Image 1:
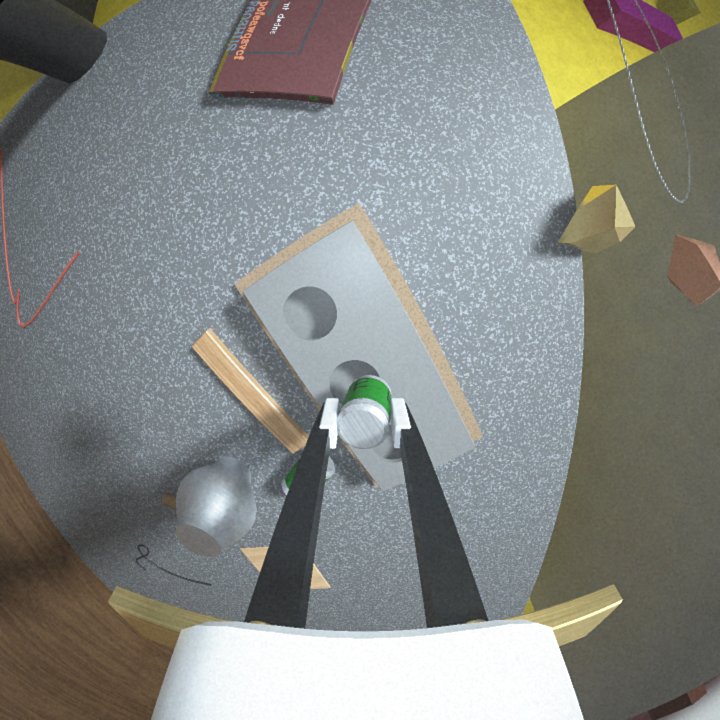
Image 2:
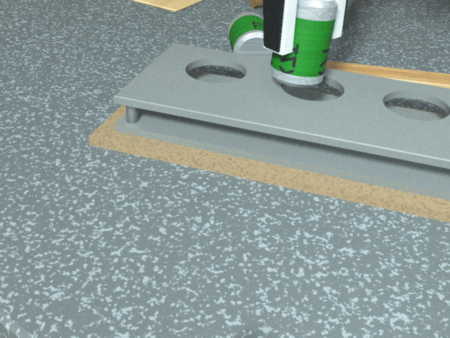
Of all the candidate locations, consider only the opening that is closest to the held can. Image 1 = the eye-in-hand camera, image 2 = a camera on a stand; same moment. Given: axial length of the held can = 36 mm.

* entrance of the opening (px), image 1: (354, 384)
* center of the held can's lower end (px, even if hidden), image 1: (369, 393)
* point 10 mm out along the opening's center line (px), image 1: (354, 392)
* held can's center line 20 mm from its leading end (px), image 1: (365, 411)
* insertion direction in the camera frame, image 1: [0.00, -0.34, 0.94]
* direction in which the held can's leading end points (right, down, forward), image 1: [0.12, -0.34, 0.93]
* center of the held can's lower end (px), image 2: (295, 79)
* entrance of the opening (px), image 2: (312, 86)
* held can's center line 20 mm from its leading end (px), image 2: (303, 34)
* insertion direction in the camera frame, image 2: [-0.05, 0.84, 0.53]
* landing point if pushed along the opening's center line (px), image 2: (294, 88)
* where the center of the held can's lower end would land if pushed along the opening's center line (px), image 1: (369, 390)
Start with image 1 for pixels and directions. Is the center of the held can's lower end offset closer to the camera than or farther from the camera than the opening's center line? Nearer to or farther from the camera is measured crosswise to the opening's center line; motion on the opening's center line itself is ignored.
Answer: farther
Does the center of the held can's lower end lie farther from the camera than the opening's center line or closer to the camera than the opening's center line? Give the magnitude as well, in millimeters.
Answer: 3.4 mm farther
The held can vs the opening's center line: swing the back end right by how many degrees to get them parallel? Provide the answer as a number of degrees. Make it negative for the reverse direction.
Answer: 7
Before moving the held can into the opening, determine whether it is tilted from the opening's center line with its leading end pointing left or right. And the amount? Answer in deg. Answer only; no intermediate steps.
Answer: 7 degrees right
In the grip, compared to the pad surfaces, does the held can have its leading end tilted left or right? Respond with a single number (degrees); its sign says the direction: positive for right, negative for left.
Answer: 7
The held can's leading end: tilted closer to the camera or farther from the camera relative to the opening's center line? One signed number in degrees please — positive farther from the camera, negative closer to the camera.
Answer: 0
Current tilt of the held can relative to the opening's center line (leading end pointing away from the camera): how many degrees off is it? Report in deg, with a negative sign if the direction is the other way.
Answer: 0
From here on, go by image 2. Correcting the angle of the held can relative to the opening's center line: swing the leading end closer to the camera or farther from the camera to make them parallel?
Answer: farther
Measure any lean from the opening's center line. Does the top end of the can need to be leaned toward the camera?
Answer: Yes
